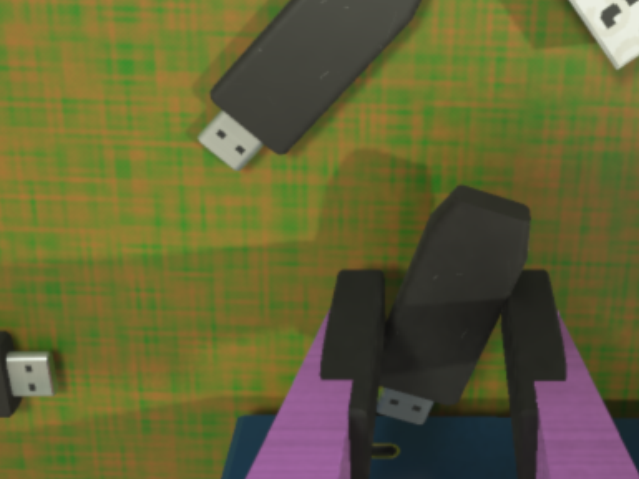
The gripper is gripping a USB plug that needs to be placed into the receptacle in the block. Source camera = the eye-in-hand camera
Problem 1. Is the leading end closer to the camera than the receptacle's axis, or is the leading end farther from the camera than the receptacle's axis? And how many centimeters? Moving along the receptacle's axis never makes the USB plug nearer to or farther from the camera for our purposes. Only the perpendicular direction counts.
0.1 cm farther
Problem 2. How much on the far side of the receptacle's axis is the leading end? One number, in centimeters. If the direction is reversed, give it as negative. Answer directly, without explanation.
0.1
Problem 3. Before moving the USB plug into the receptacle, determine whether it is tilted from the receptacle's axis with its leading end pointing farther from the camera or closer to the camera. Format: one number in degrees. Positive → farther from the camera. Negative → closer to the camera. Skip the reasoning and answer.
10
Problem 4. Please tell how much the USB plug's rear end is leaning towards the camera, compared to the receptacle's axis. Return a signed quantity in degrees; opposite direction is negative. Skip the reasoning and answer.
10
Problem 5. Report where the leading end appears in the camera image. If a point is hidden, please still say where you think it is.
[399, 414]
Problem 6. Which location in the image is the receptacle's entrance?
[369, 450]
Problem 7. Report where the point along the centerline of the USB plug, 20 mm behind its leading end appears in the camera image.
[441, 320]
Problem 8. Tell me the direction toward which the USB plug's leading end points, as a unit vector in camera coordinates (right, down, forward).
[-0.32, 0.81, 0.49]
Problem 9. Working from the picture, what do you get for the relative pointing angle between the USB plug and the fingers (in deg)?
80
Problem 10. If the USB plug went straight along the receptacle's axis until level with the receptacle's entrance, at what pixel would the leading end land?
[399, 445]
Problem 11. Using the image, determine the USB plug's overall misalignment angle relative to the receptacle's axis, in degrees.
20
